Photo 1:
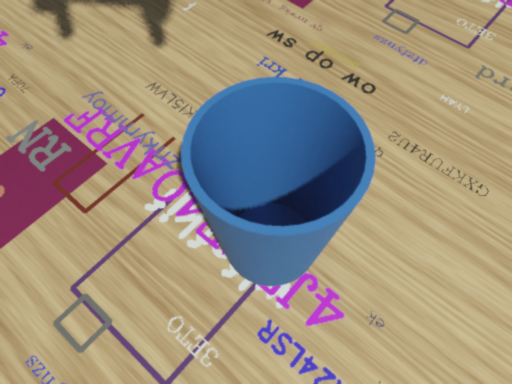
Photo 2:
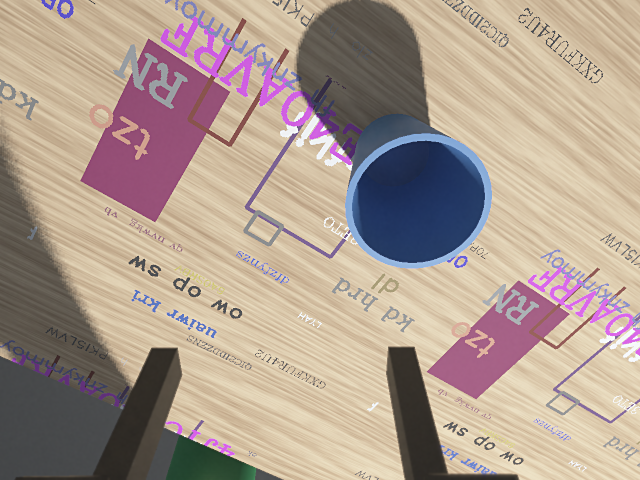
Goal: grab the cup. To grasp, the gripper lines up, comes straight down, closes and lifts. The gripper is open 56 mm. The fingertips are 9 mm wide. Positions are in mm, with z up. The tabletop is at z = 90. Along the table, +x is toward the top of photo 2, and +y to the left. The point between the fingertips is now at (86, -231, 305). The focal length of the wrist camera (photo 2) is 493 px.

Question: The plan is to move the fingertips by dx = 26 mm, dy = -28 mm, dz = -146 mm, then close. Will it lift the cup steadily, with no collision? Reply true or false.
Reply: false

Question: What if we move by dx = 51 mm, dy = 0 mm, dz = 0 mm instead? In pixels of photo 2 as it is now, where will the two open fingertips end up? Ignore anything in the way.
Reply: (150, 182) and (401, 180)

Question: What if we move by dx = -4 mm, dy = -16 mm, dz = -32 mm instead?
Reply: (253, 305) and (422, 304)

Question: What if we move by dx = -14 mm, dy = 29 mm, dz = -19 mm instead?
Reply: (109, 355) and (286, 354)

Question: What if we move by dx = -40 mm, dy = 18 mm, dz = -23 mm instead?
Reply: (161, 405) and (321, 404)

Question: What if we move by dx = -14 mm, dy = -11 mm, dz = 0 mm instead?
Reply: (223, 400) and (421, 398)

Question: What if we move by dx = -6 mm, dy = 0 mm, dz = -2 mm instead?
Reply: (184, 372) and (384, 371)

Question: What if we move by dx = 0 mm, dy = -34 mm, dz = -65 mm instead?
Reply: (310, 247) and (454, 246)

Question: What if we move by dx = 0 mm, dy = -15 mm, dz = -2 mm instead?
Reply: (236, 356) and (440, 355)
